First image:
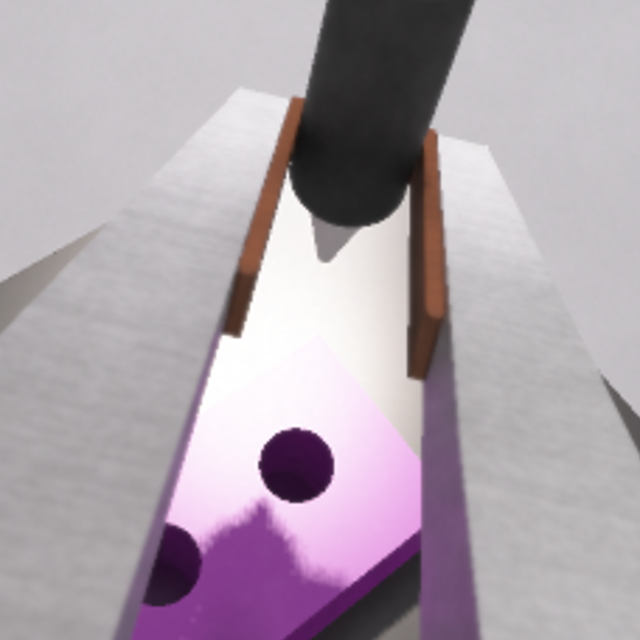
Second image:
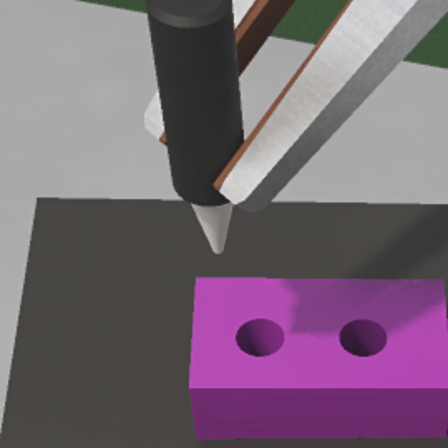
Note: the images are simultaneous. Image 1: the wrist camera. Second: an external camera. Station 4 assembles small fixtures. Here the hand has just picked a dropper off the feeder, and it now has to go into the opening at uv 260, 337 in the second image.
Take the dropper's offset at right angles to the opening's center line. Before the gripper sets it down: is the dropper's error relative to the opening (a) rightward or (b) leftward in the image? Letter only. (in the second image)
b
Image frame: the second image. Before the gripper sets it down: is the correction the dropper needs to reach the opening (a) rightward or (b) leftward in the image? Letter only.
a
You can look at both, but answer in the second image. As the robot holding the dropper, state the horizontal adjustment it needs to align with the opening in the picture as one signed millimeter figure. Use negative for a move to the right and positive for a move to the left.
-6 mm
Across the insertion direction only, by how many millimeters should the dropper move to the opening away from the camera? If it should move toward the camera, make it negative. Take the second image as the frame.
+8 mm
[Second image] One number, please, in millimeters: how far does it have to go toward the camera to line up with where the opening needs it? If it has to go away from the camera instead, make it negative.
-8 mm
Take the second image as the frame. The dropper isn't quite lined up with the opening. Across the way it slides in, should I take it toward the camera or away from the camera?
away
